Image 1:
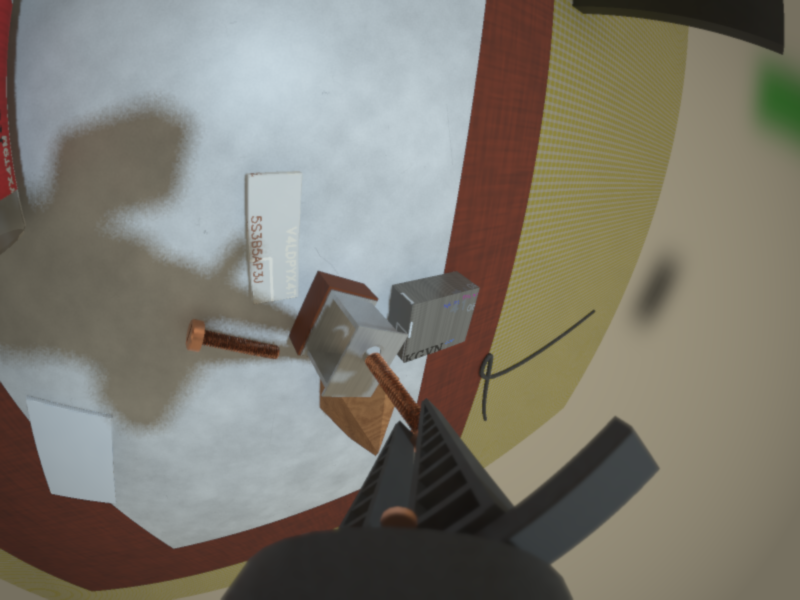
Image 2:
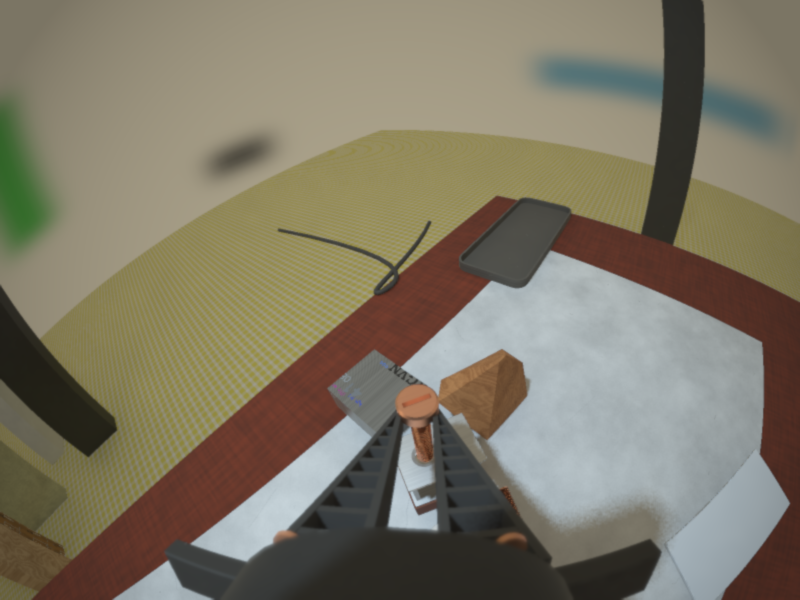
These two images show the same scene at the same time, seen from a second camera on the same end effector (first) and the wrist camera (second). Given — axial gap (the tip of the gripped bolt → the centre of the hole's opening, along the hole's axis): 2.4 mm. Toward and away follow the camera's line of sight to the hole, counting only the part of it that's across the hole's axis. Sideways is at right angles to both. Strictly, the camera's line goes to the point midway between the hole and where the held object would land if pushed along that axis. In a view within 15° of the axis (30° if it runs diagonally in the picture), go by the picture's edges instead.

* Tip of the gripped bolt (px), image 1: [372, 358]
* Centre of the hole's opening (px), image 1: [372, 355]
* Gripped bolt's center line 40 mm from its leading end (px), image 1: [410, 412]
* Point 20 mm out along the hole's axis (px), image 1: [390, 379]
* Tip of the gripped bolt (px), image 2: [425, 455]
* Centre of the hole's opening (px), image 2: [424, 455]
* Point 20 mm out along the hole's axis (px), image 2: [421, 441]
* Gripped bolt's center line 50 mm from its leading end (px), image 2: [418, 413]
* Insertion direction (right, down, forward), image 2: [0.15, 0.75, 0.64]
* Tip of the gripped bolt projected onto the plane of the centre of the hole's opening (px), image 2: [425, 456]
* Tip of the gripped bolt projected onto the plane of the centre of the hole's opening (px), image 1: [370, 356]

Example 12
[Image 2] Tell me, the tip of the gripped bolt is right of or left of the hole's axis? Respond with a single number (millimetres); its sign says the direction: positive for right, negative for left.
+1

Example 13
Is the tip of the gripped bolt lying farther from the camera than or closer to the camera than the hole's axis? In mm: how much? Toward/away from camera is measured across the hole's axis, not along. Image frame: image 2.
Closer, 1 mm

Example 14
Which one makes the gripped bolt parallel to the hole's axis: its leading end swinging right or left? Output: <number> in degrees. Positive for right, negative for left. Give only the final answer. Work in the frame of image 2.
+2

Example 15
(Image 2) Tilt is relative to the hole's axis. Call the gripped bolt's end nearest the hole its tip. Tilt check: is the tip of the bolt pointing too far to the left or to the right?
left
